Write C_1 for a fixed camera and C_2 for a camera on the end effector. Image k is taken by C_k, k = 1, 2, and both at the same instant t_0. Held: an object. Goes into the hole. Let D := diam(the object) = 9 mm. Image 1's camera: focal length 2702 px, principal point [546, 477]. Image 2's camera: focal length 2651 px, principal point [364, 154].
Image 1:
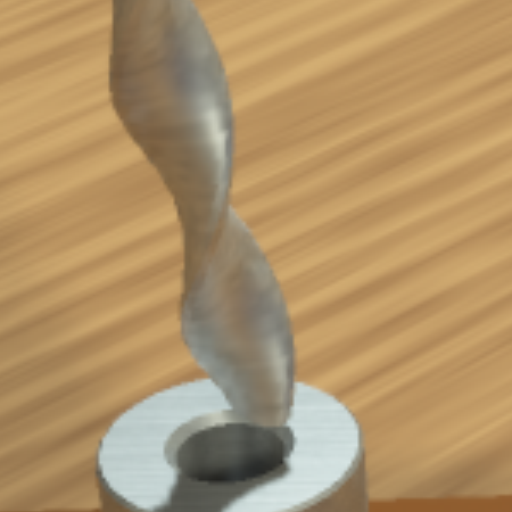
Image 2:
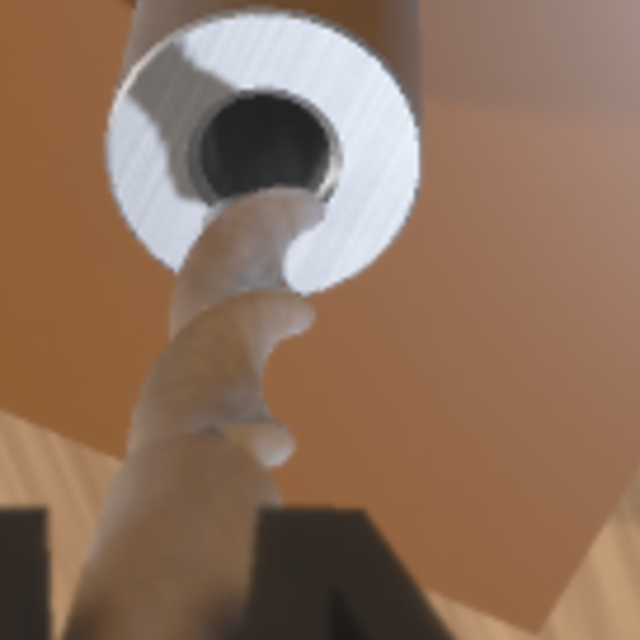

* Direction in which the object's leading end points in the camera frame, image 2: [0.03, -0.25, 0.97]
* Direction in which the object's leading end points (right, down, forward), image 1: [0.15, 0.76, 0.64]
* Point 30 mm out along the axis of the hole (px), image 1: [194, 126]
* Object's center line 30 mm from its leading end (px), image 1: [171, 99]
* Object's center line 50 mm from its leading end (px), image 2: [201, 483]
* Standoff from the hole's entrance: 3 mm
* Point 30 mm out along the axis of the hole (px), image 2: [244, 359]
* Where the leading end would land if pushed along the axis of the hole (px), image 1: [260, 435]
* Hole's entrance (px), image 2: [264, 159]
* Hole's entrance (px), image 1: [229, 445]
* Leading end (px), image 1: [256, 401]
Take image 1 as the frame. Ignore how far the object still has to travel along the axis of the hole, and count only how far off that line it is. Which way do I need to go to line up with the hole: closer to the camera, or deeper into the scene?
Closer to the camera.
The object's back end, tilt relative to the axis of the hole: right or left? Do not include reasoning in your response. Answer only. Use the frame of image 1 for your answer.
Left
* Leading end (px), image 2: [264, 216]
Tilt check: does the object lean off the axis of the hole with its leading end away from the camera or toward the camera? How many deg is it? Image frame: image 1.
Away, 4°
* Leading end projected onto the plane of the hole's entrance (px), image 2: [266, 196]
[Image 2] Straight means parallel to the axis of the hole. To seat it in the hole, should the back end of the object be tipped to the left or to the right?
right
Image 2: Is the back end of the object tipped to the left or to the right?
left
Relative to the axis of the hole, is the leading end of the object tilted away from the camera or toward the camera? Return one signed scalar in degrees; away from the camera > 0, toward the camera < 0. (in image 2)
9
